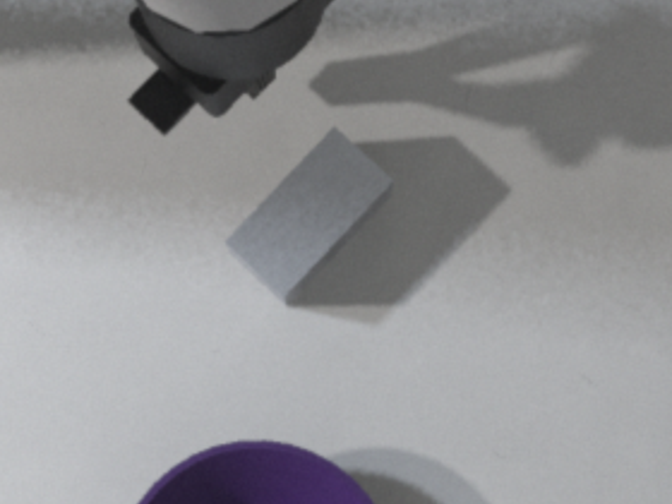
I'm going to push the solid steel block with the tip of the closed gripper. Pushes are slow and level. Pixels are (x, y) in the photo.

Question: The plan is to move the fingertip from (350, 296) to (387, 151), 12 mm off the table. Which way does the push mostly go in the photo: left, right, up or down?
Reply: up

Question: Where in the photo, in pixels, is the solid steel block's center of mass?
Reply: (310, 218)

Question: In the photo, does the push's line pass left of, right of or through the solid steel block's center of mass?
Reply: Right of it

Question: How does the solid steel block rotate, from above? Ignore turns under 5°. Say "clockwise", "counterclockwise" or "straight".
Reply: counterclockwise
